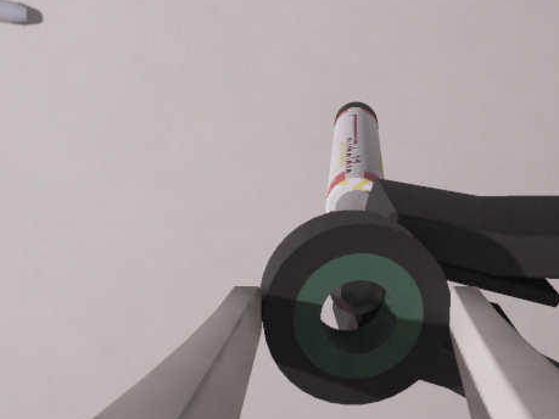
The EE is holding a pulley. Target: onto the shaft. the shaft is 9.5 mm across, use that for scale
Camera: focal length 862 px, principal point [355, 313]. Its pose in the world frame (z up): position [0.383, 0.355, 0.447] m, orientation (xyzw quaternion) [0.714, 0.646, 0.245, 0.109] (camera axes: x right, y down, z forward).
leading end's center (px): [348, 296]
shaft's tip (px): [357, 292]
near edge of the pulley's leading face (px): [347, 208]
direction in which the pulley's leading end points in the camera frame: [-0.16, -0.31, 0.94]
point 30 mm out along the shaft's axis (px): [358, 376]
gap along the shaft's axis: 2.5 mm
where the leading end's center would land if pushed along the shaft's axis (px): [348, 290]
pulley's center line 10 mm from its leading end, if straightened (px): [347, 321]
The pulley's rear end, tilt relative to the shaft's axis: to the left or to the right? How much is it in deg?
9° right
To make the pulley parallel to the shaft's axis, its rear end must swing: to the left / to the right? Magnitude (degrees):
9° left
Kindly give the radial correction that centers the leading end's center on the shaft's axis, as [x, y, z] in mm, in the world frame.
[0.4, 1.5, 0.4]
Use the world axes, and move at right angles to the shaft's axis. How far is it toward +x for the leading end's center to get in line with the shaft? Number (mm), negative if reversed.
0.4
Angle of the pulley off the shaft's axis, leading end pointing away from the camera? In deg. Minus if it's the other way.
5
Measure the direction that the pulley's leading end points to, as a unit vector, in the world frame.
[0.18, 0.04, -0.98]
